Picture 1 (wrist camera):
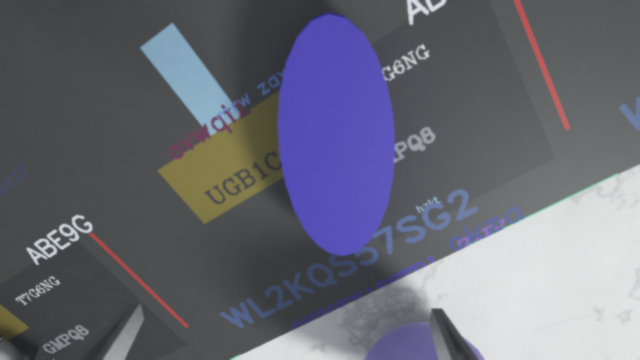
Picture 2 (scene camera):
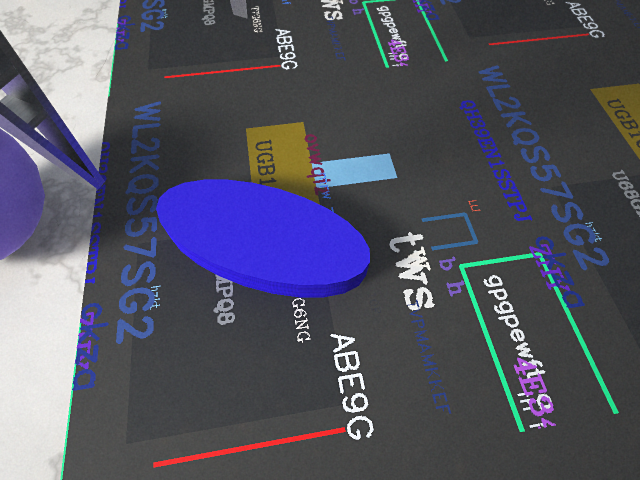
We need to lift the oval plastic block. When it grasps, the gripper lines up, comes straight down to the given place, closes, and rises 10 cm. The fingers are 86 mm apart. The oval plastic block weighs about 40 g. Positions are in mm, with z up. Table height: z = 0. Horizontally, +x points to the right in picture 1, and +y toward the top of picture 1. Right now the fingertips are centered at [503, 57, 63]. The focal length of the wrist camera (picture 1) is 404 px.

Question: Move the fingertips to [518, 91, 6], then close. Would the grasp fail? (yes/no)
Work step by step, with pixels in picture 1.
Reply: Open fingertips: [224, 139] and [445, 142]
Their height above the table: 6 mm
Way in: clear.
The fingers overlap it by 8 mm from their tips.
Width at the pads: 42 mm
Once gripped, the pads press on it head-on.
Weight: about 40 g
Center of mass: [336, 144], 1 mm horizontally from the middle of where it's gripped
The pads can hold that.
Answer: no

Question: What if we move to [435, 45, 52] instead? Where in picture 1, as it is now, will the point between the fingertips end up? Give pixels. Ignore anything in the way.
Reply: [89, 315]
